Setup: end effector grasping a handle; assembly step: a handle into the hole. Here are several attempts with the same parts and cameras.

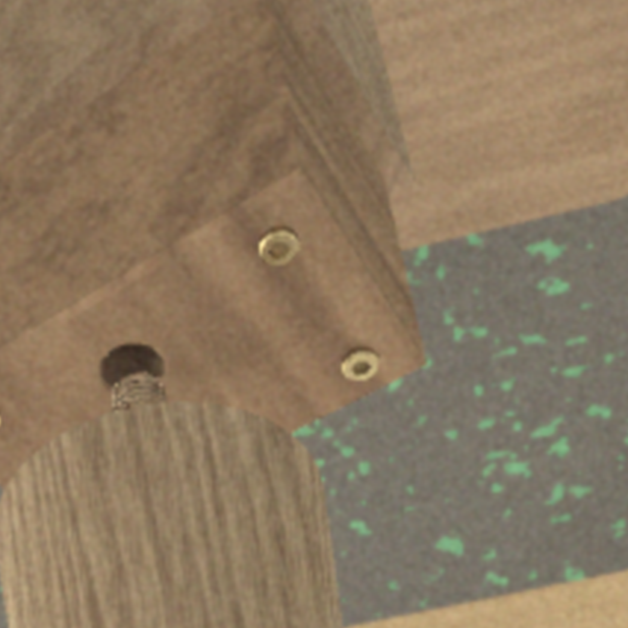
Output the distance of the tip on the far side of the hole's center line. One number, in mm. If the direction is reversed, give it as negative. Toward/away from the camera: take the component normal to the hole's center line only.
1.5

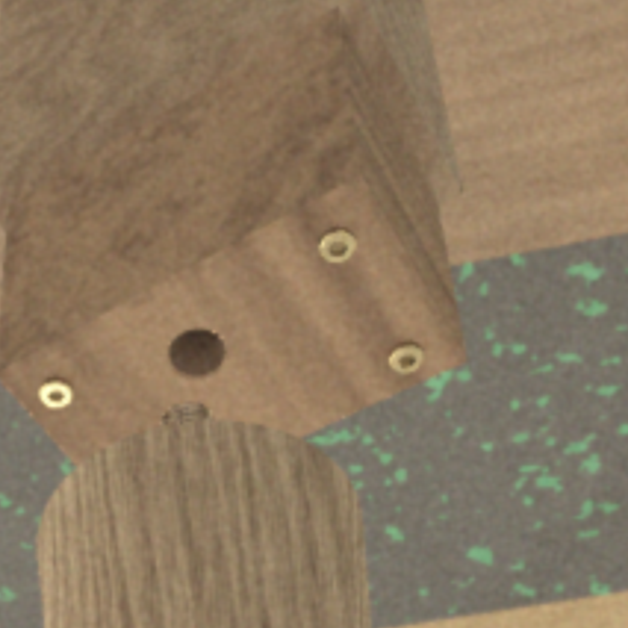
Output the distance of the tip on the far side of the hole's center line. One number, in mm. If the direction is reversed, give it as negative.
-3.0

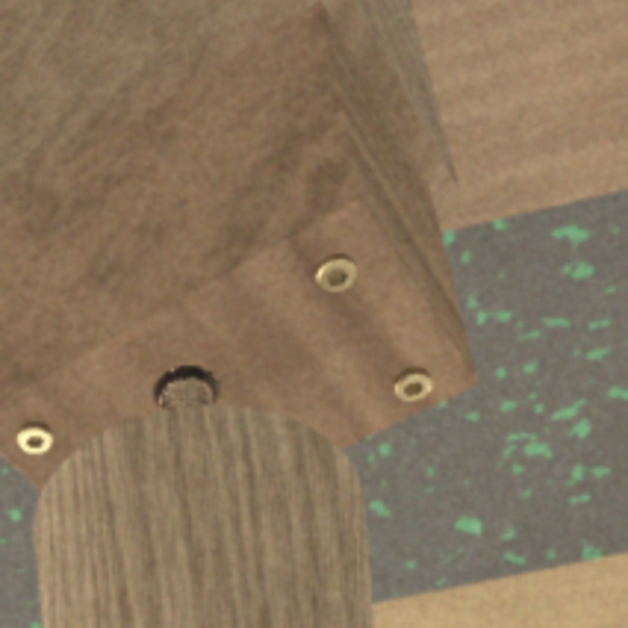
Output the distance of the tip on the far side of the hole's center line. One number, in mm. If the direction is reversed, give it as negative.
0.3

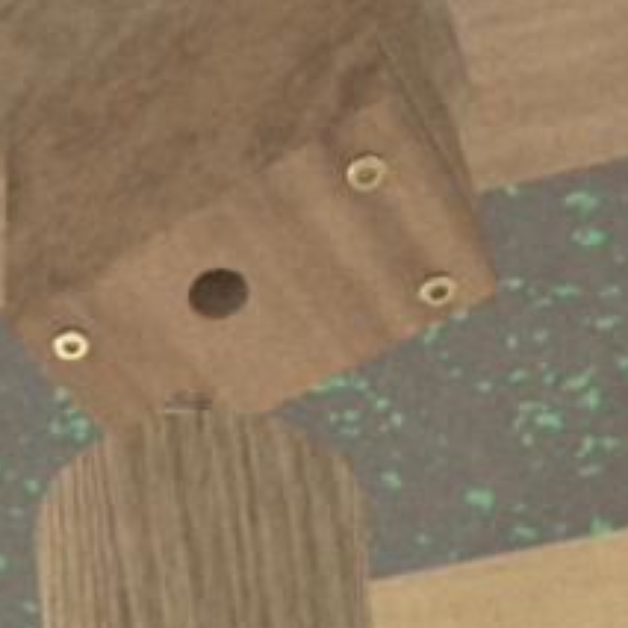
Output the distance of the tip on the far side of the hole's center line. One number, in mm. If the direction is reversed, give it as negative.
3.2

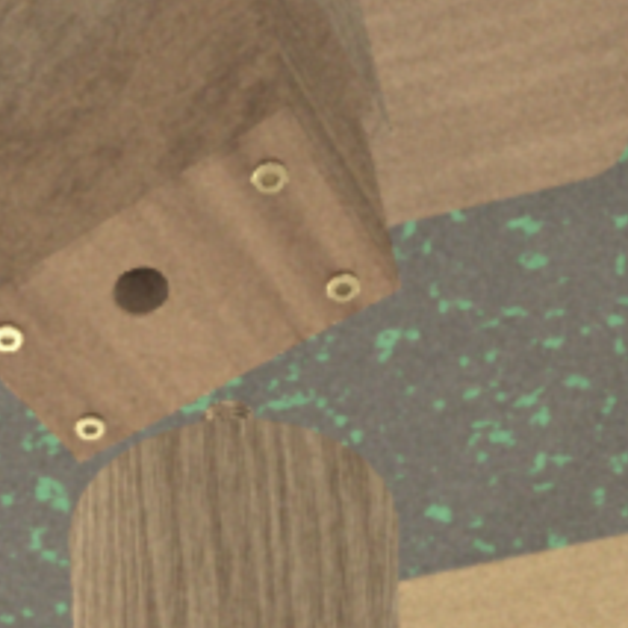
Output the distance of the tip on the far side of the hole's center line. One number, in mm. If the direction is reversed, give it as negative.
-1.6

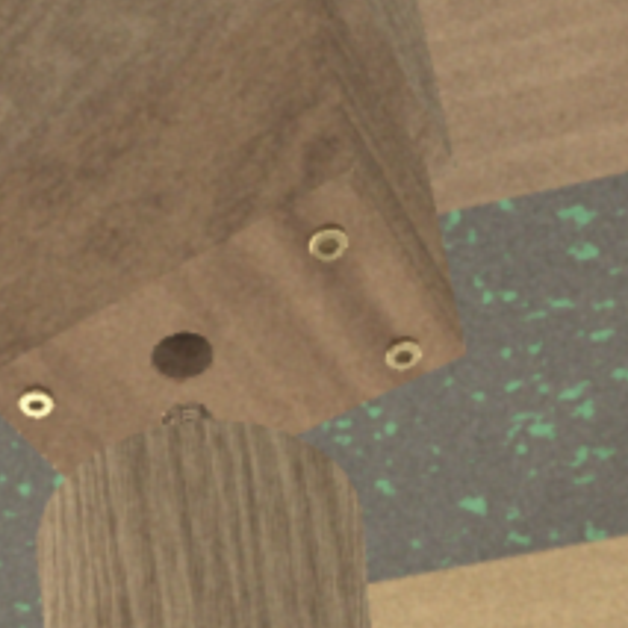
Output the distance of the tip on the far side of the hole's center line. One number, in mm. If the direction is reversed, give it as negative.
2.1

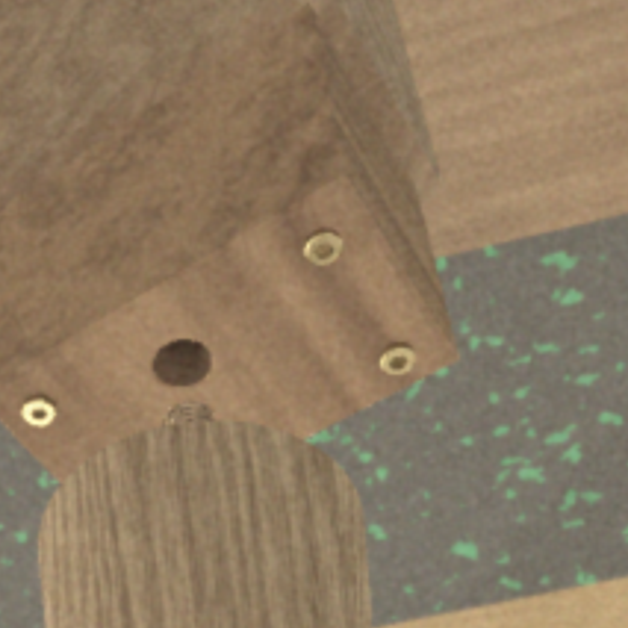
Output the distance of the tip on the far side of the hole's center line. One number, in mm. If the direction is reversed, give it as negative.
-0.3

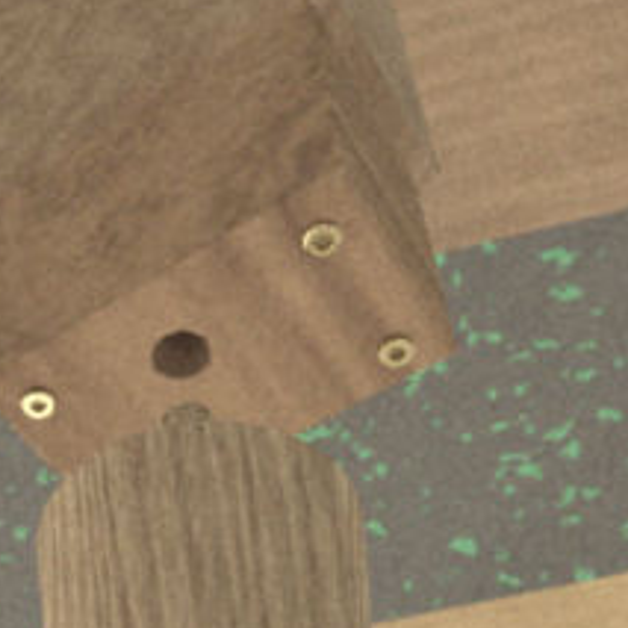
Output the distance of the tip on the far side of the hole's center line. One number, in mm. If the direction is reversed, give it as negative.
0.0
